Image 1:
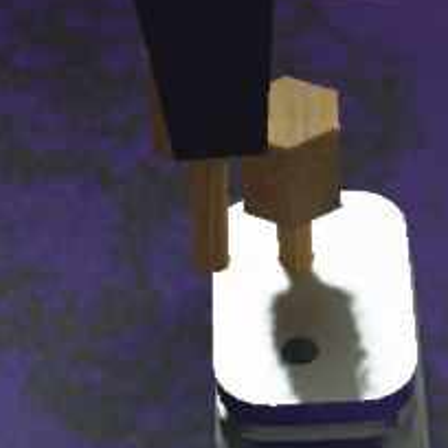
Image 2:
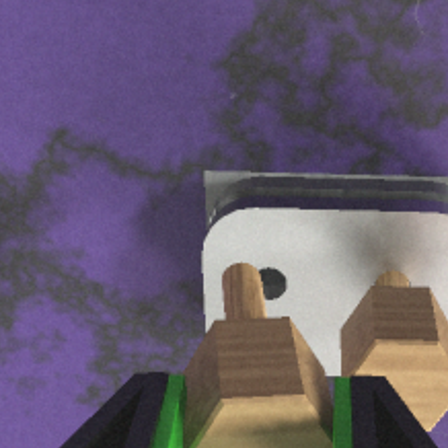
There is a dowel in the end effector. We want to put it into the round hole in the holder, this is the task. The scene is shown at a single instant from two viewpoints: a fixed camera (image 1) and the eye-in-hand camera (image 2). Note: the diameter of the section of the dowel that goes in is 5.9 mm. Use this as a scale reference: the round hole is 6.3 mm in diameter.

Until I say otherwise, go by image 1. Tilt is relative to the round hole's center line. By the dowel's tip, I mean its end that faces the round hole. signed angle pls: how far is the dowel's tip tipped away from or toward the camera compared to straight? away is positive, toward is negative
-8°
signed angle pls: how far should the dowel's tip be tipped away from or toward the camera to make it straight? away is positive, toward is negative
+8°
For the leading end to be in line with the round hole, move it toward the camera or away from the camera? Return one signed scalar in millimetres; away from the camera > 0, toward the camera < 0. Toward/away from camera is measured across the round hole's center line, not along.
2.4
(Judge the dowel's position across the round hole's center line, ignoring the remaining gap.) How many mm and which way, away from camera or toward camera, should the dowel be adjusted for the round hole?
2.4 mm away from the camera.
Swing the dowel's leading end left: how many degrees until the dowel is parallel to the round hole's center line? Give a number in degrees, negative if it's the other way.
-2
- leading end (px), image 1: (211, 262)
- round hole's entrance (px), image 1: (299, 350)
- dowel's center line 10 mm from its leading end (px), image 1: (209, 211)
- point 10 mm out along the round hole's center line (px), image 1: (297, 309)
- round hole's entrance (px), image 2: (269, 283)
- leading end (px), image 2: (241, 280)
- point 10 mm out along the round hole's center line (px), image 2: (266, 310)
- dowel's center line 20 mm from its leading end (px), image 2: (250, 351)
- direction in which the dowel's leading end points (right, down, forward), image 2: [-0.13, -0.61, 0.79]
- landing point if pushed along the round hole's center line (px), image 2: (251, 214)
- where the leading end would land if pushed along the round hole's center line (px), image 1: (221, 367)
